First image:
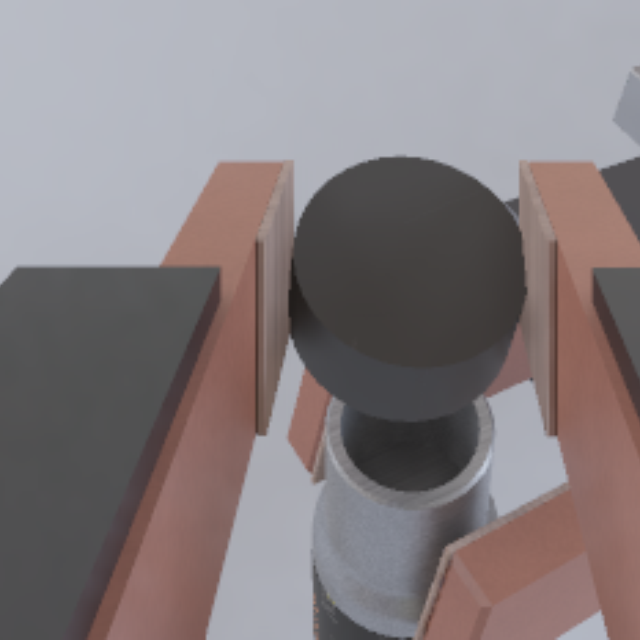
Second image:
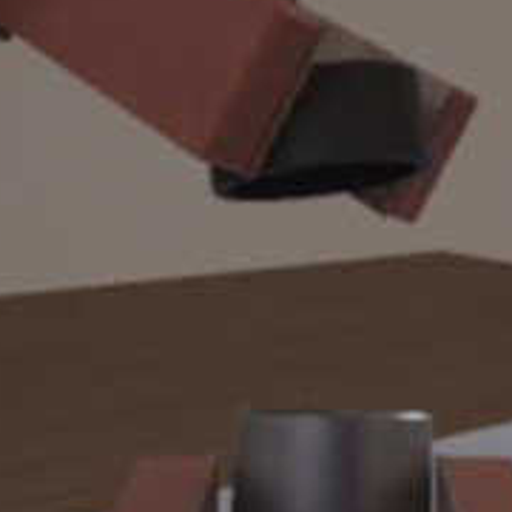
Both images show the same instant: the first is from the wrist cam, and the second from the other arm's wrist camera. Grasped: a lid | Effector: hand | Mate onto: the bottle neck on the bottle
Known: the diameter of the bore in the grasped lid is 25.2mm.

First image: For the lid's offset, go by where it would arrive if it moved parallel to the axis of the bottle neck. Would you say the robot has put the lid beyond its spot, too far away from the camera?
No
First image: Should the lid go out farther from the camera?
Yes
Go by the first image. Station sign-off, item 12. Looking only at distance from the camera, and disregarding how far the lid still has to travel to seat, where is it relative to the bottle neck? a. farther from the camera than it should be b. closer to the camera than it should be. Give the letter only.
b
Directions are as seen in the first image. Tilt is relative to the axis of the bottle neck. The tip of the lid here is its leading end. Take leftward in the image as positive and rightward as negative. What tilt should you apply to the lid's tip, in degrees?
-6°
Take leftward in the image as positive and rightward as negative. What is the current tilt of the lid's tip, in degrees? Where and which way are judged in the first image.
6°
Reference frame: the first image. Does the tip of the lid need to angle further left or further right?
Further right
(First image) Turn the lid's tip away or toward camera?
toward
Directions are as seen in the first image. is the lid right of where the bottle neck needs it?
no
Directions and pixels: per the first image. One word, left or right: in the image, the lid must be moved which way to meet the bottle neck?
right
